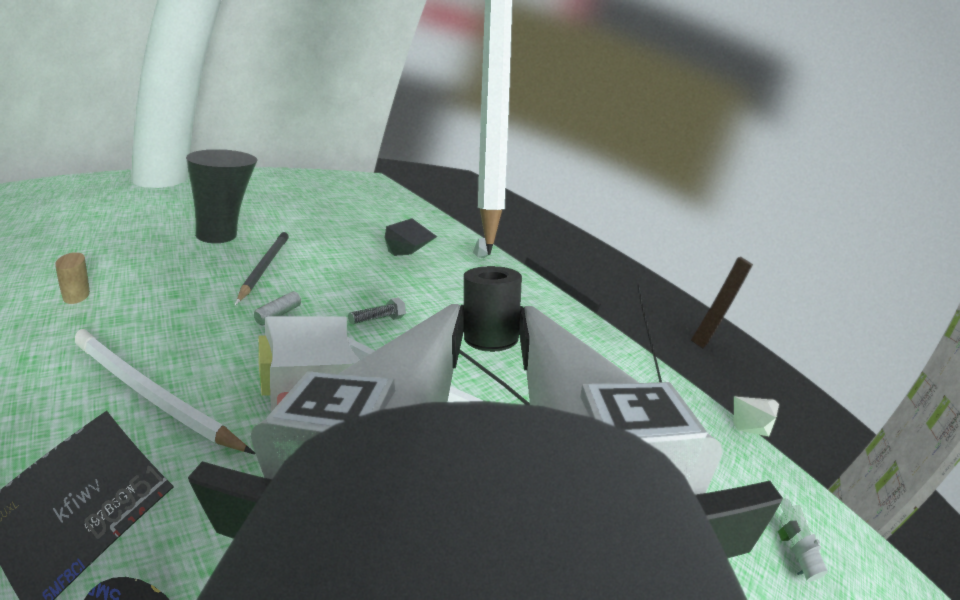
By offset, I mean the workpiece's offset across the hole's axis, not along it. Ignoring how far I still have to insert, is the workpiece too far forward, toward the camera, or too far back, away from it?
It's too far back.
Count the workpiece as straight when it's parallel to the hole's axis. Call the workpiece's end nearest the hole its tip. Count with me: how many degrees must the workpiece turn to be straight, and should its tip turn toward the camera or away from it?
2 degrees, away from the camera.
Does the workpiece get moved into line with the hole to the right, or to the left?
right
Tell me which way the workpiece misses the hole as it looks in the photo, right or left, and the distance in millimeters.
Left, 2 millimeters
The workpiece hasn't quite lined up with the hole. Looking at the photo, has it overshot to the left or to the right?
It has overshot to the left.
